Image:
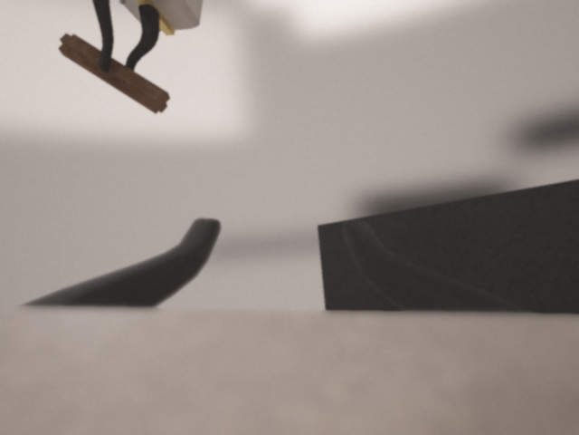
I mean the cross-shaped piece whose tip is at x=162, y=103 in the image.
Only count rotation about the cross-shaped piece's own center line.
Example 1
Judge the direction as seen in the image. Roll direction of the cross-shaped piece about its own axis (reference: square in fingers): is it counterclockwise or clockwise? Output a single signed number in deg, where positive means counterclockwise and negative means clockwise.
-16
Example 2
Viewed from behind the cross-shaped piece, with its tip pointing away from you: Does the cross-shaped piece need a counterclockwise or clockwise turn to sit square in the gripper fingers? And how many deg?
clockwise, 16 deg
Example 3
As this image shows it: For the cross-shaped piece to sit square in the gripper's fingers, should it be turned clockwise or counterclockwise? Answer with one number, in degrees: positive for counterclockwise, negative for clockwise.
16
